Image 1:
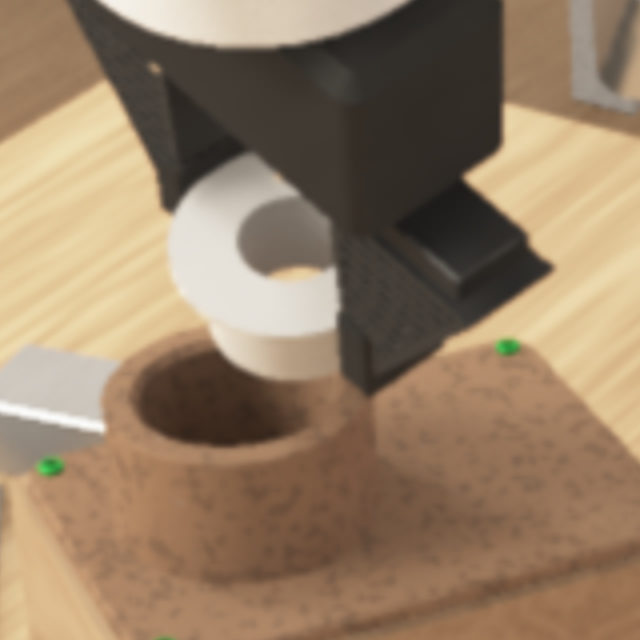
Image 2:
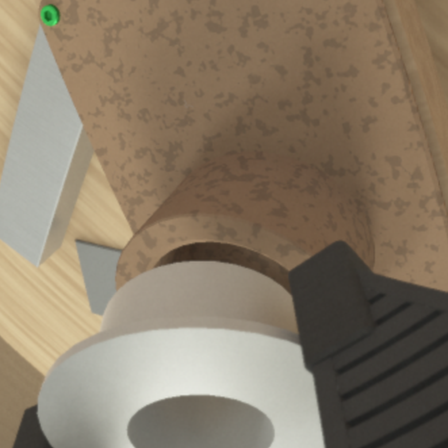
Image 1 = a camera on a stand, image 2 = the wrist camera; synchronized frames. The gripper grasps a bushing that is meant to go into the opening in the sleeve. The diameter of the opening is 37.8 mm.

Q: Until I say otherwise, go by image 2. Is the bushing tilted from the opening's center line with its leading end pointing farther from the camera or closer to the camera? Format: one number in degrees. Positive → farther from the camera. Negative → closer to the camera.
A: 8
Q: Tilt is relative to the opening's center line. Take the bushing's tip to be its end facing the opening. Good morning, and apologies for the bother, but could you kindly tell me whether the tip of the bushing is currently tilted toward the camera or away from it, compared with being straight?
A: Away
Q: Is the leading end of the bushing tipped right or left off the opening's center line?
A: left
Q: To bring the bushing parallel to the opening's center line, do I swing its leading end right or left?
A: right
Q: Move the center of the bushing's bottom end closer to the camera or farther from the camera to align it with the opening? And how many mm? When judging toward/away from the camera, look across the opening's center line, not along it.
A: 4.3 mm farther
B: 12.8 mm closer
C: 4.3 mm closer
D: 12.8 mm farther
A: D
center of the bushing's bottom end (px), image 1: (297, 309)
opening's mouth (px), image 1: (235, 389)
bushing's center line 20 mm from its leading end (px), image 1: (291, 239)
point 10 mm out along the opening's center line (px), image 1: (232, 343)
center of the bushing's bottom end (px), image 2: (203, 338)
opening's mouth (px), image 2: (228, 321)
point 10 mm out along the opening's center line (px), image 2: (210, 354)
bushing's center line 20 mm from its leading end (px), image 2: (200, 435)
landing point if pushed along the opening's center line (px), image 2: (238, 275)
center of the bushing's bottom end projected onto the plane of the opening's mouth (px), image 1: (303, 391)
